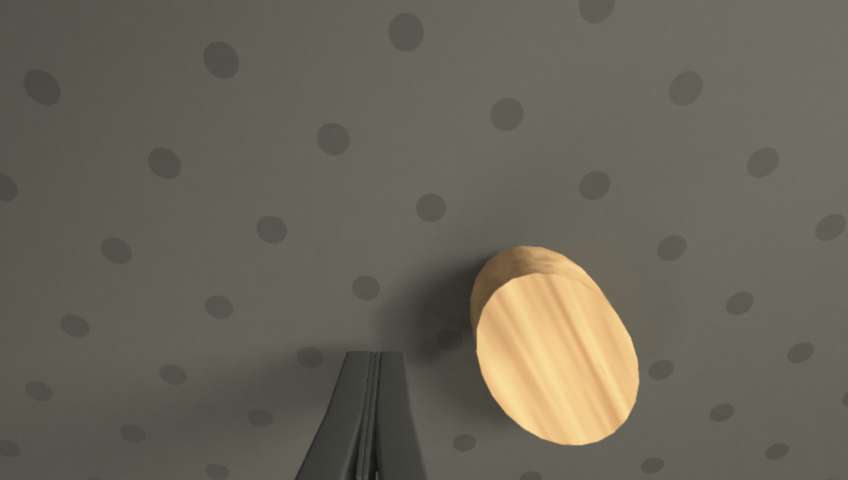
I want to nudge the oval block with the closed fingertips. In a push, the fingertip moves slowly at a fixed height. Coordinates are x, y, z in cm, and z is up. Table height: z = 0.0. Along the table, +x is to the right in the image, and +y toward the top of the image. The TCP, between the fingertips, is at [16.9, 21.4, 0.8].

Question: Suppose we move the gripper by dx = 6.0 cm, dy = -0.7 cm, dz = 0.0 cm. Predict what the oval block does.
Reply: It slides, and turns counterclockwise by about 40° (seen from above).

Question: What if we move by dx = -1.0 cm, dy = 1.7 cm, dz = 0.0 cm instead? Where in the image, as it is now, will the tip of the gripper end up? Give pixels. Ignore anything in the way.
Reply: [333, 328]

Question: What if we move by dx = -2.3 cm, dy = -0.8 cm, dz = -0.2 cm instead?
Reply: [297, 397]
